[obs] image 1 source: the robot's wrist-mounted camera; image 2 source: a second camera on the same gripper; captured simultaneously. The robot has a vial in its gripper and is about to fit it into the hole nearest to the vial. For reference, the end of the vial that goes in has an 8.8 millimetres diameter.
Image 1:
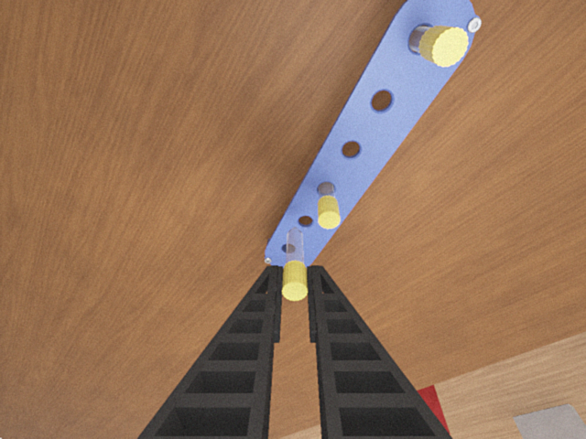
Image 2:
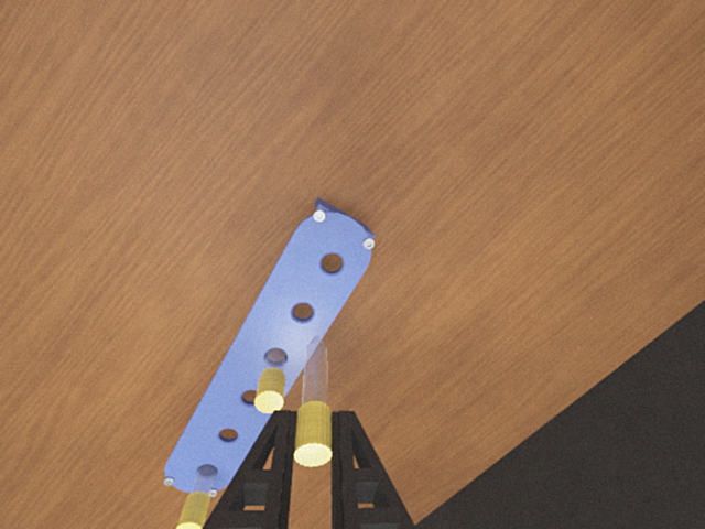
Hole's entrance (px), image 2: [302, 313]
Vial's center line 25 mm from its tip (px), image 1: [294, 253]
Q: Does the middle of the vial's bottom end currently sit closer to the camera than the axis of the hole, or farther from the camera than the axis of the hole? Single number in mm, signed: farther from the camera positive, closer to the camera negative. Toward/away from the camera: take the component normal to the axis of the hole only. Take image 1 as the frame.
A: -5
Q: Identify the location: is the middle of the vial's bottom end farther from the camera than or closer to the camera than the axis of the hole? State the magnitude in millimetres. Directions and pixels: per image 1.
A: 5 mm closer
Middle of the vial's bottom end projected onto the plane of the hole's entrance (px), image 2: [316, 323]
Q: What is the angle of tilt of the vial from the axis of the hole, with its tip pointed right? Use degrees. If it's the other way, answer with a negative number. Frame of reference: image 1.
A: -2
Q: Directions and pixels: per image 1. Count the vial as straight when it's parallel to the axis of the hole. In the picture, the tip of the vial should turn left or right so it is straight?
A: right
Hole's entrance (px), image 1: [305, 222]
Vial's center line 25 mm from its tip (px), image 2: [315, 383]
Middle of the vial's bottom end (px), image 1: [294, 228]
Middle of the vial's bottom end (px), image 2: [316, 337]
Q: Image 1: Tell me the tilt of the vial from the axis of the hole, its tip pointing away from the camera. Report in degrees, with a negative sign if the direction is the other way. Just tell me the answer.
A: 8
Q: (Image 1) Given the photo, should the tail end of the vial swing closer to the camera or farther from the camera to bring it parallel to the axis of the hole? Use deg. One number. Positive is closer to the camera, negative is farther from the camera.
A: -8
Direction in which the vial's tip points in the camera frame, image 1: [0.00, -0.51, 0.86]
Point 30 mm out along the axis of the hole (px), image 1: [305, 255]
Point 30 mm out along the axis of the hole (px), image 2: [301, 352]
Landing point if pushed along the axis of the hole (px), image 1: [295, 215]
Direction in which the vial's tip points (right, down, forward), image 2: [-0.08, -0.48, 0.87]
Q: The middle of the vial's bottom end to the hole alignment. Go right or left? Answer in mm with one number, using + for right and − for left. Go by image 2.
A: -6
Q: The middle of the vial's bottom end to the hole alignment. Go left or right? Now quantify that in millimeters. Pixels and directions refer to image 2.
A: 6 mm left
